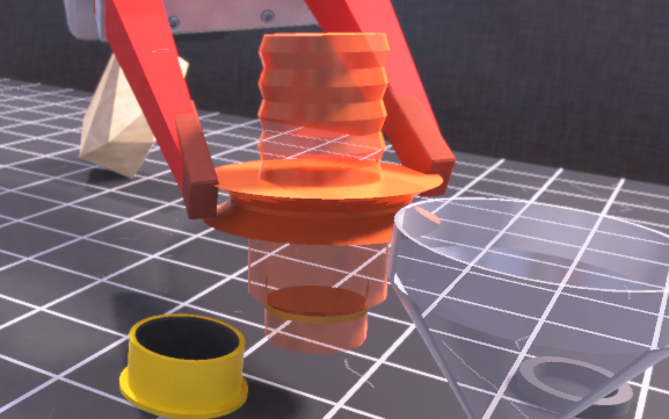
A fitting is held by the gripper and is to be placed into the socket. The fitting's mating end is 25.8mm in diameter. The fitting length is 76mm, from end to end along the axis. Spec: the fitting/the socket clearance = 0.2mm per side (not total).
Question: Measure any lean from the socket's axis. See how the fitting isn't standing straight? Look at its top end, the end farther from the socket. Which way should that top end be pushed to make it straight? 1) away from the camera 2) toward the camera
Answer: 2
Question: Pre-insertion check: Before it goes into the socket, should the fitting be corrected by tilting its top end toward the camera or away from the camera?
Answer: Its top end should be tilted 4° toward the camera.
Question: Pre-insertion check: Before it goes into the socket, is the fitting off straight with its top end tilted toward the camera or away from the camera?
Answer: Its top end is tilted 4° away from the camera.
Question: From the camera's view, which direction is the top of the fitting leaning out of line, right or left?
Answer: Left
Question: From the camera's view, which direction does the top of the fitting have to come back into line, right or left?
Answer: Right
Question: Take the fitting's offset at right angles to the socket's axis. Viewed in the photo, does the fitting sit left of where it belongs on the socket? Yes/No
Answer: No
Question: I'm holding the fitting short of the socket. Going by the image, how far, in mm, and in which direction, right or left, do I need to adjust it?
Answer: 32.9 mm, left
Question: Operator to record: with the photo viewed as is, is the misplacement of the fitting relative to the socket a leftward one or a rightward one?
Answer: Rightward
